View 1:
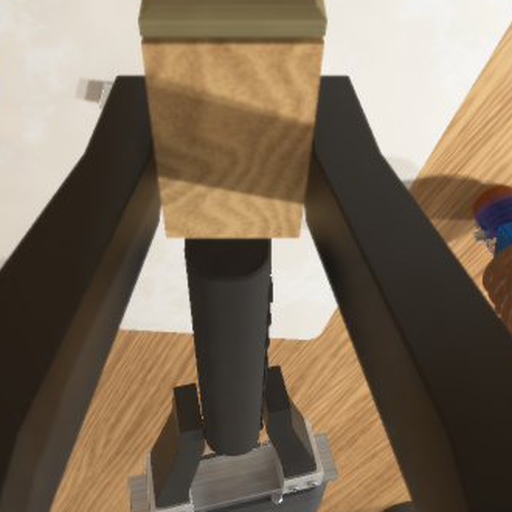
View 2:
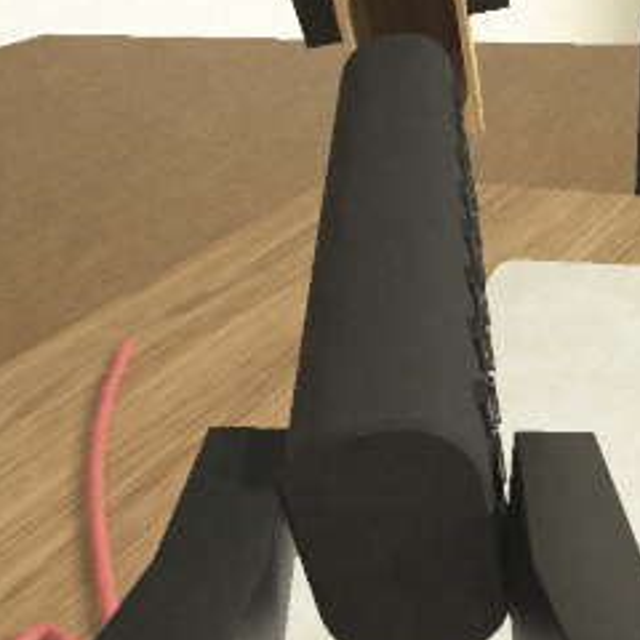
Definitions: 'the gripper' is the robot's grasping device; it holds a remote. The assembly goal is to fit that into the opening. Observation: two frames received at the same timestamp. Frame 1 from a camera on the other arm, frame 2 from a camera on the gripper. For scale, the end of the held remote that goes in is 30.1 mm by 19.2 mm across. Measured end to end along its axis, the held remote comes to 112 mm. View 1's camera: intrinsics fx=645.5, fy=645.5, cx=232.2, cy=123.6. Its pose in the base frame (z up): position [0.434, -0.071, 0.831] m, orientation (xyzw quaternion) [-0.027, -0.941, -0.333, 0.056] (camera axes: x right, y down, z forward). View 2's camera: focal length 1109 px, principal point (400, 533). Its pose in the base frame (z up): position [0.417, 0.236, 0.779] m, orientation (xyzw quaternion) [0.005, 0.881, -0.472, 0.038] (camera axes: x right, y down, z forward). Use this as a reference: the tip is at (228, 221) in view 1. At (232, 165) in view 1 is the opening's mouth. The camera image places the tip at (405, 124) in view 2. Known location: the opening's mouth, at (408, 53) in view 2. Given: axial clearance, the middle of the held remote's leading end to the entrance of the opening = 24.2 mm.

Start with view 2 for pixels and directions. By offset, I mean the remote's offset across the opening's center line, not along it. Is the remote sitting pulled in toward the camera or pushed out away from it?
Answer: Pushed out away from the camera, 4 mm.
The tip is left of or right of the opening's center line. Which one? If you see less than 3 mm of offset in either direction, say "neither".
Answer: neither
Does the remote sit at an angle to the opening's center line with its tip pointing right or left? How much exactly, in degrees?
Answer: 0 degrees
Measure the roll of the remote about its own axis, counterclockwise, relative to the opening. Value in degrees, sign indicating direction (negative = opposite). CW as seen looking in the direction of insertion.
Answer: 0
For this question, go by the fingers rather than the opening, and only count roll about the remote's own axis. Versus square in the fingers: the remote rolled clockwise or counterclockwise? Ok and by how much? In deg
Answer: 12 degrees counterclockwise
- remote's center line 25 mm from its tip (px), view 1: (229, 279)
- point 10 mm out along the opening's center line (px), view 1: (232, 197)
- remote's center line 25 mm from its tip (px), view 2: (405, 183)
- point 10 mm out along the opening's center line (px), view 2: (407, 70)
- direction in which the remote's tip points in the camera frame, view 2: [0.01, -0.65, 0.76]
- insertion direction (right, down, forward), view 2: [0.02, -0.65, 0.76]
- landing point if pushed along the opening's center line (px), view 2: (407, 78)
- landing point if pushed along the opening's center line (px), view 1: (227, 148)
